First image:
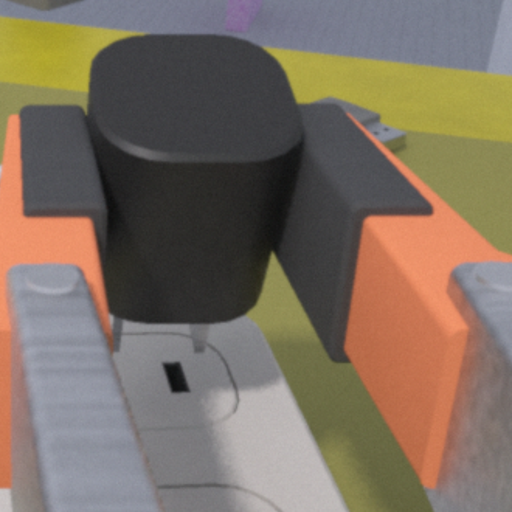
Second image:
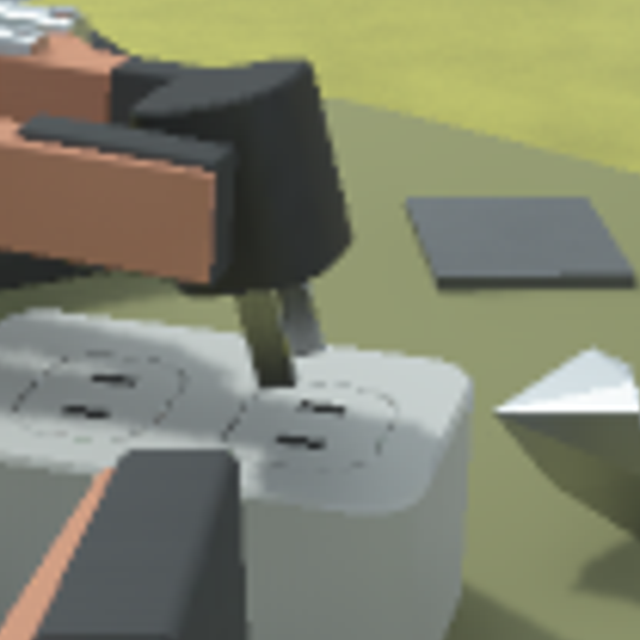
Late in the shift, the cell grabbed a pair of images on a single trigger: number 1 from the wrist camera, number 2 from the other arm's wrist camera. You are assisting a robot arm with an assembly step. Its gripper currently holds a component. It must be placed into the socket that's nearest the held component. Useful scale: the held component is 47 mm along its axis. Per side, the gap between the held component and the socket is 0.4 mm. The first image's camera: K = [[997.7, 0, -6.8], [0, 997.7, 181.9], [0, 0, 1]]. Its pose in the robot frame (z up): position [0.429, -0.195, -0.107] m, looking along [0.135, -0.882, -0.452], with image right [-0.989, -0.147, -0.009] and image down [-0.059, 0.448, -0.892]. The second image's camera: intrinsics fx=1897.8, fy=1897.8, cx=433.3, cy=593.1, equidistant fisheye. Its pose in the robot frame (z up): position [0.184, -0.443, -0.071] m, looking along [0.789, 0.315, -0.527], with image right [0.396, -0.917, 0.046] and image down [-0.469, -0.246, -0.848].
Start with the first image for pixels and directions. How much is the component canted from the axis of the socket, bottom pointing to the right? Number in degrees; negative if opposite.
-3
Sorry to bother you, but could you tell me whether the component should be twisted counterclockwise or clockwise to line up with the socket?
Counterclockwise
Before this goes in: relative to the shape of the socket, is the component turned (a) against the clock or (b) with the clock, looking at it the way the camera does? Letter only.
b
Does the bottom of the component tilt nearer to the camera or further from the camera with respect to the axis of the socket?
further
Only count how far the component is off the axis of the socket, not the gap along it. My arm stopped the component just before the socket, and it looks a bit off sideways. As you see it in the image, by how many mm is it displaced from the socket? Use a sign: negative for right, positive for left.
-2 mm
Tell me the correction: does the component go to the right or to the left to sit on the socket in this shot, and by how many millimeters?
To the left, 2 millimeters
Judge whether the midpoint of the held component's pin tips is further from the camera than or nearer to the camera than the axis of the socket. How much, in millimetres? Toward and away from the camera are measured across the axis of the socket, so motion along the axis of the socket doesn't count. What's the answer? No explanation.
nearer, 2 mm
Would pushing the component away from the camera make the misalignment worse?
No
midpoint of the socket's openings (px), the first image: [136, 378]
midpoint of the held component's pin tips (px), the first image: [154, 337]
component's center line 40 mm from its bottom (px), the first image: [186, 133]
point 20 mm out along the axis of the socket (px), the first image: [143, 271]
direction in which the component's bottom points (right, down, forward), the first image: [0.00, 0.75, 0.66]
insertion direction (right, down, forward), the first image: [0.01, 0.89, 0.45]
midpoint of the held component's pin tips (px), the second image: [292, 371]
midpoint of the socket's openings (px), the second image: [311, 424]
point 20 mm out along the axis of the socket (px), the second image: [313, 308]
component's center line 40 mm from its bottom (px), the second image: [231, 127]
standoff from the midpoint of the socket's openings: 10 mm
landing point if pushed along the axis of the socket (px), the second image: [292, 426]
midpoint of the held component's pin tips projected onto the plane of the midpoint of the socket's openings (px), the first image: [150, 388]
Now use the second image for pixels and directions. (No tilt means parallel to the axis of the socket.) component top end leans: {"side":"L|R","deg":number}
{"side":"L","deg":14}
